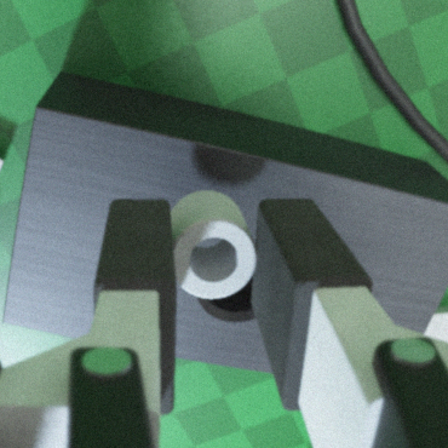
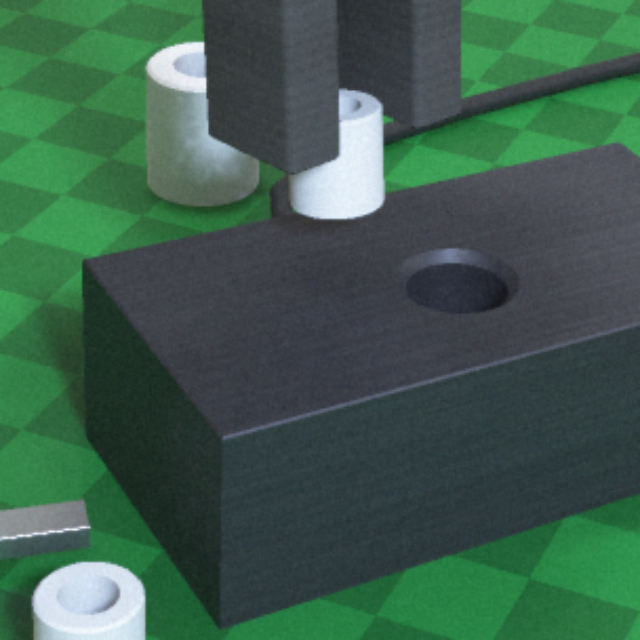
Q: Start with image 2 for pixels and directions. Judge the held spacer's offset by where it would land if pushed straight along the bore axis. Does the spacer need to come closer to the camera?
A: Yes.

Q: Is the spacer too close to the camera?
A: No.

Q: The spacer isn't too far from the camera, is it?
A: Yes, it is.

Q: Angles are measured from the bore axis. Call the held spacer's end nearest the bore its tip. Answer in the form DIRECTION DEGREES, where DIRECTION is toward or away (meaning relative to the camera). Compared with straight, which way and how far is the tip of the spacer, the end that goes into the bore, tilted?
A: toward 5

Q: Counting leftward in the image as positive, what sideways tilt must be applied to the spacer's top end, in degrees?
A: -4°

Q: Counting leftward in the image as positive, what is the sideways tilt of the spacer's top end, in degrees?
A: 4°

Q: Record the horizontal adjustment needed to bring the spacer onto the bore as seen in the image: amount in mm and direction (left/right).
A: 20.6 mm right

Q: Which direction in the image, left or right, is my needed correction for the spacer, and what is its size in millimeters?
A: Right, 20.6 mm
